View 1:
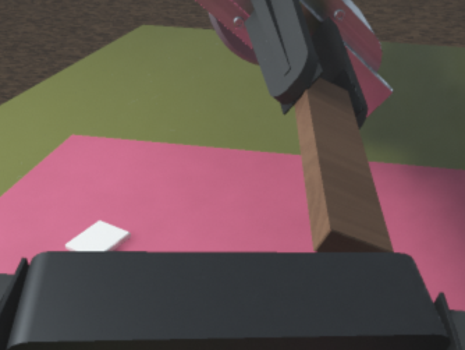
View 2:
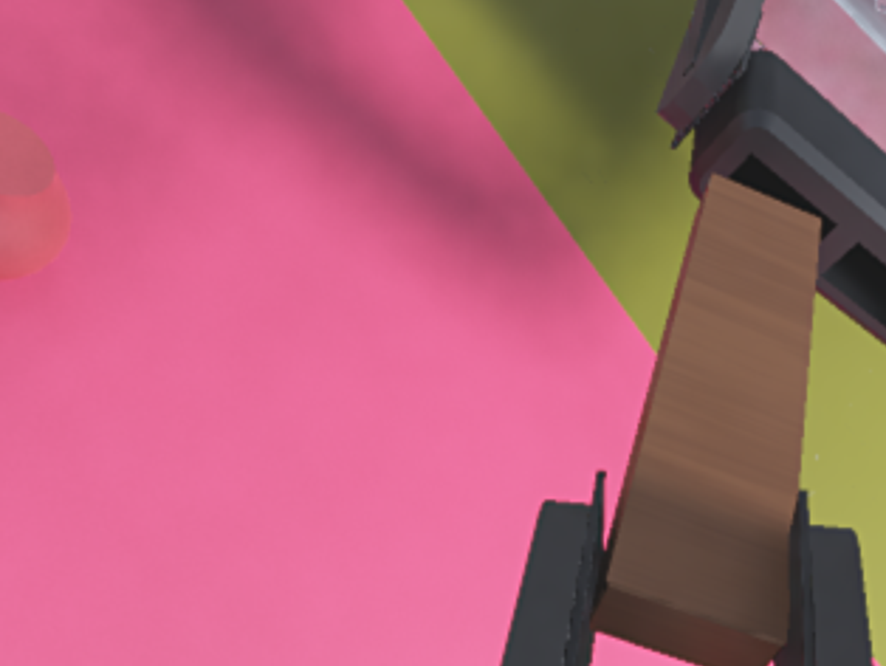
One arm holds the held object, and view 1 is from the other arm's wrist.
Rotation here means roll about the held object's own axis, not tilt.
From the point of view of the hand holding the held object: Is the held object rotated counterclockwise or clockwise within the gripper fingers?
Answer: Clockwise
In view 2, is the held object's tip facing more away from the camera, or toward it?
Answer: Away
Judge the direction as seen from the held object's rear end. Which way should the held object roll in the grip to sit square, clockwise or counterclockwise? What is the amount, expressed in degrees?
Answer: Counterclockwise, 16 degrees
